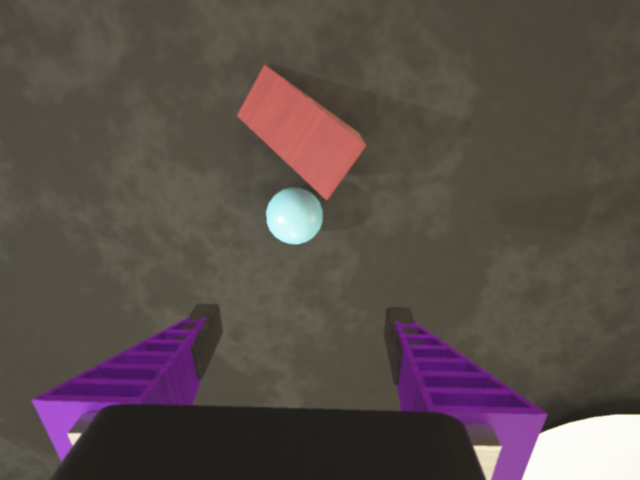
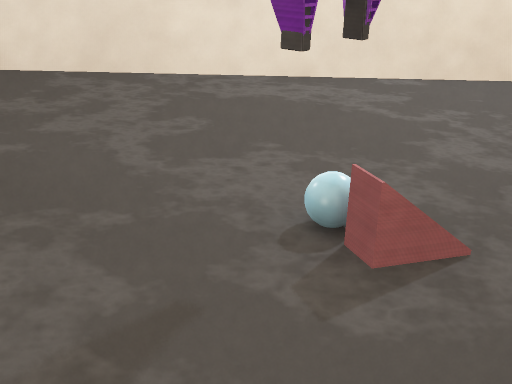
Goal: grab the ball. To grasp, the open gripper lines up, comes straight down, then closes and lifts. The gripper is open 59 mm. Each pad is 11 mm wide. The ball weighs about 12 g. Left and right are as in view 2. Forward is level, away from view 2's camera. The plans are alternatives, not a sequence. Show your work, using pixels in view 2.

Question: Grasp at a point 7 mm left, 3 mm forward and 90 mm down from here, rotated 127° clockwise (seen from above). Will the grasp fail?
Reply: Open fingertips: (285, 178) and (322, 212)
Their height above the table: 21 mm
Way in: clear.
The fingers overlap it by 6 mm from their tips.
They only catch its edge, so the first finger pushes it aside.
Answer: Yes.

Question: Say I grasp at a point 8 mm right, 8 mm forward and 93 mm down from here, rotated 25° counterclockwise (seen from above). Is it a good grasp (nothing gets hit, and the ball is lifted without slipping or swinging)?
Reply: Open fingertips: (322, 214) and (330, 181)
Their height above the table: 18 mm
Way in: clear.
The fingers overlap it by 16 mm from their tips.
Width at the pads: 33 mm
Once gripped, the pads press on it about 10° from head-on.
Weight: about 12 g
Center of mass: (332, 199), 4 mm horizontally from the middle of where it's gripped
The pads can hold that.
Answer: Yes.

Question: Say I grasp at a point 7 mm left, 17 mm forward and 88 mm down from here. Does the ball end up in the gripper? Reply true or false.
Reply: Open fingertips: (275, 196) and (325, 172)
Their height above the table: 23 mm
Way in: clear.
The fingers overlap it by 1 mm from their tips.
They only catch its edge, so the first finger pushes it aside.
Answer: false

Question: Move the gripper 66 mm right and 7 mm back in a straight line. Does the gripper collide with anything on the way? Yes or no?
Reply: Path of the gripper's tip: (327, 43) to (450, 51)
Height above the table: 111 mm to 111 mm
Nothing is in the way.
Answer: No

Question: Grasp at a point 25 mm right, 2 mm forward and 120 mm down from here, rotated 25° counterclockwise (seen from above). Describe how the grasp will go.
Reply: Open fingertips: (348, 262) and (352, 224)
Their height above the table: -9 mm
Way in: a finger hits the wedge at (365, 173).
Answer: A finger hits the wedge on the way in.
